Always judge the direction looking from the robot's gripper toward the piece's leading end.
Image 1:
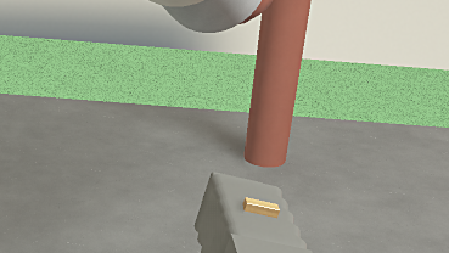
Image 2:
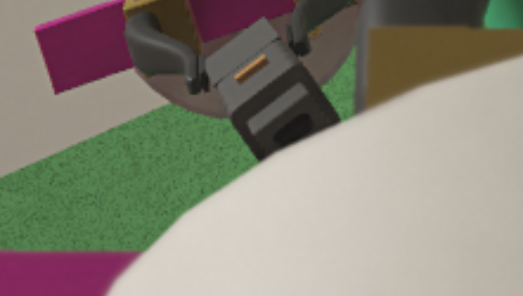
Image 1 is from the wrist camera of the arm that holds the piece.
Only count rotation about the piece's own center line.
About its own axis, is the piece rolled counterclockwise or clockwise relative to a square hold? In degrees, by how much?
17° clockwise
